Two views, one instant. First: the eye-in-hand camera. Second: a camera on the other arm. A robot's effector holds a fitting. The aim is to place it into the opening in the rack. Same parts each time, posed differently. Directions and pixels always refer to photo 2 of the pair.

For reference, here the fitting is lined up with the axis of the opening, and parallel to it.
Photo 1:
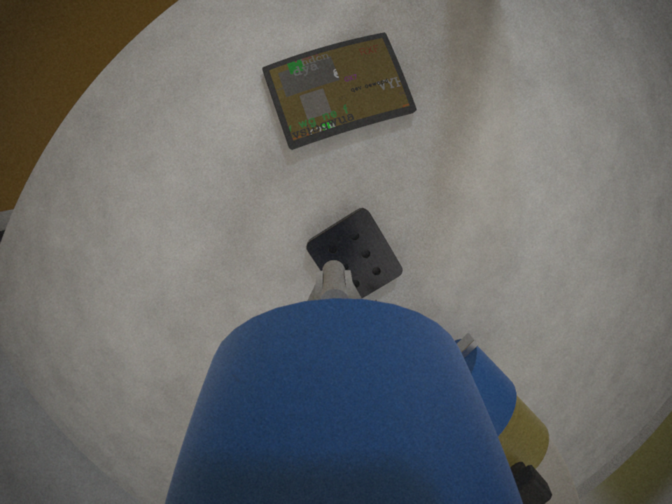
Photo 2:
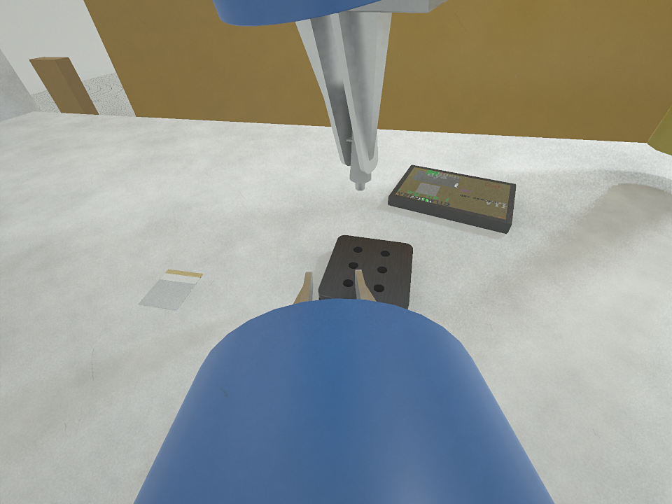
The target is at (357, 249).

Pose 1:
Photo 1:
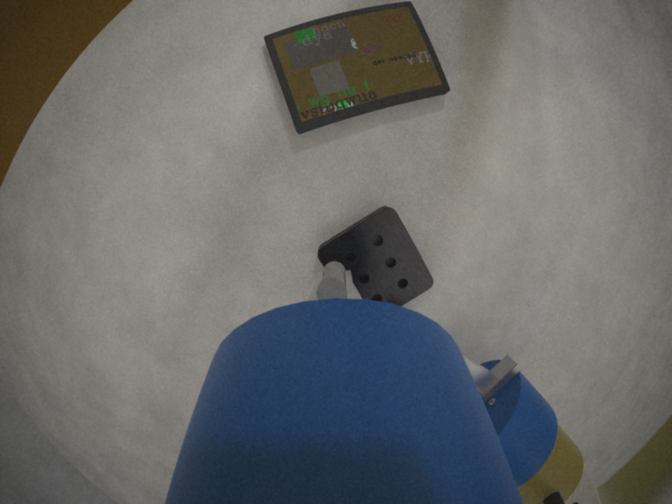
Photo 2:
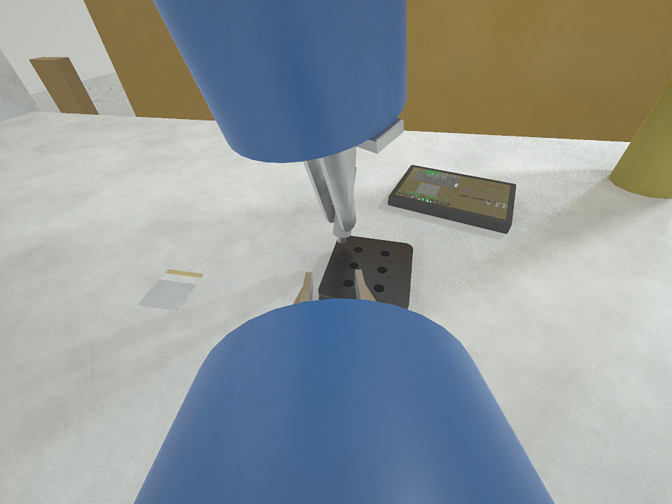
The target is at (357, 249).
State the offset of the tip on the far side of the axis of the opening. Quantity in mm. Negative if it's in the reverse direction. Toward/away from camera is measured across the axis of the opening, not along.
2.0
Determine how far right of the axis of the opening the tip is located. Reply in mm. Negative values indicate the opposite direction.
-11.5
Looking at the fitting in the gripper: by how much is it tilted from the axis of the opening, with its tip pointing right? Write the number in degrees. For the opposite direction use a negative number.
-3
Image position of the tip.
(341, 241)

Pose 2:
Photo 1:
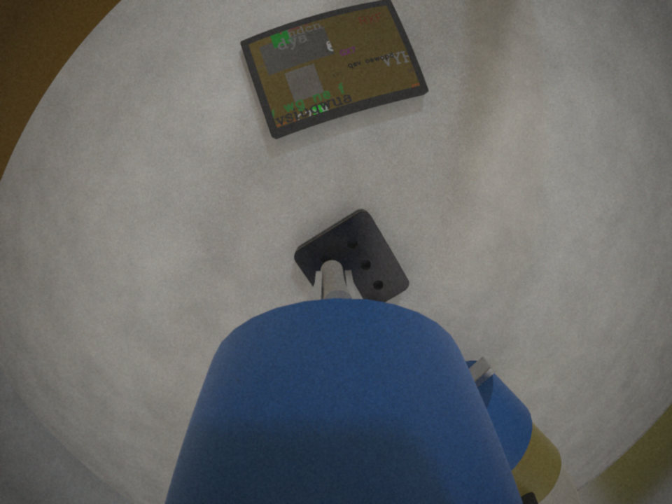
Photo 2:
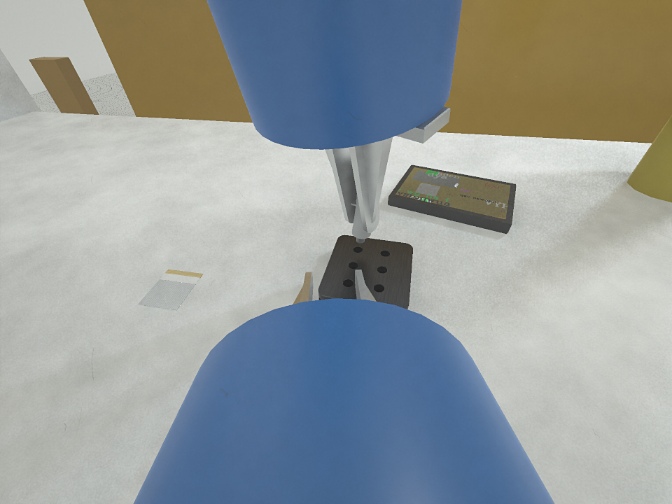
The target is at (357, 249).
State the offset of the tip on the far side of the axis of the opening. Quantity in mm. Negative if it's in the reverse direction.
-3.1
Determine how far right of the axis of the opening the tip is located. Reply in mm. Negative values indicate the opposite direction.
1.4
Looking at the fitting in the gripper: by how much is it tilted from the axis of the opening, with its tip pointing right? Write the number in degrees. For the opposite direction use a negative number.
-4
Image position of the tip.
(360, 240)

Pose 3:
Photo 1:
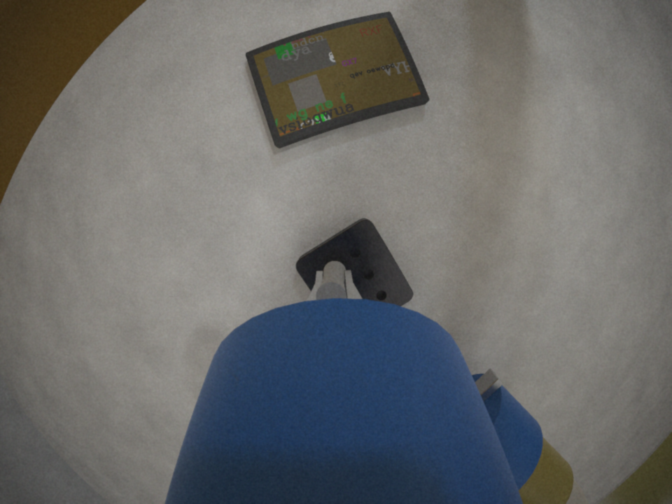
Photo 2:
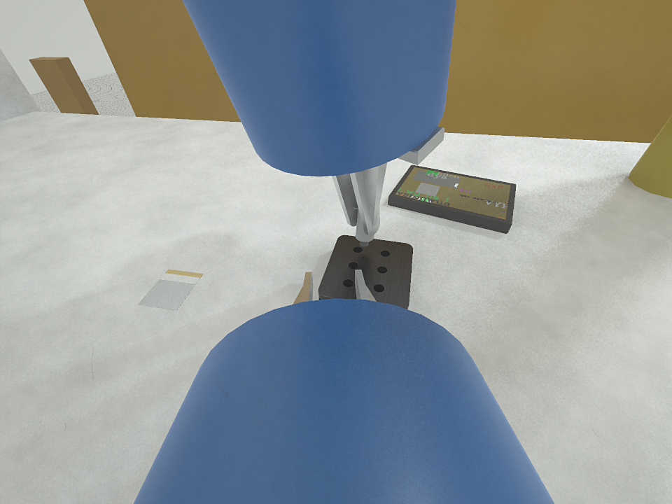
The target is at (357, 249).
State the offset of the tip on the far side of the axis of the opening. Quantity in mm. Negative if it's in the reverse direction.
-1.6
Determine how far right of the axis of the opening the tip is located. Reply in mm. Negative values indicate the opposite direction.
4.3
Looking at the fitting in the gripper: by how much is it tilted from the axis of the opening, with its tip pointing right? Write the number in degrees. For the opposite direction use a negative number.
0
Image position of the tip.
(364, 244)

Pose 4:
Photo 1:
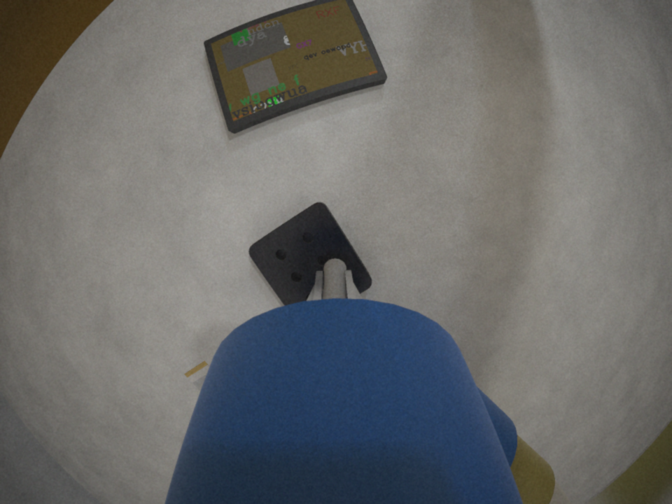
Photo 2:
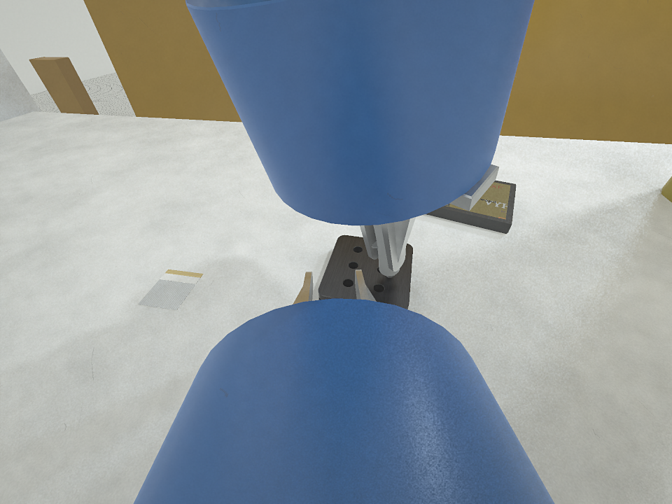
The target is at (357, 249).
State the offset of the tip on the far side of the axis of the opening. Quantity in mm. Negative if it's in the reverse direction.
-23.2
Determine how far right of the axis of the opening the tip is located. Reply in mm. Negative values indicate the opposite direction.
22.5
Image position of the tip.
(389, 274)
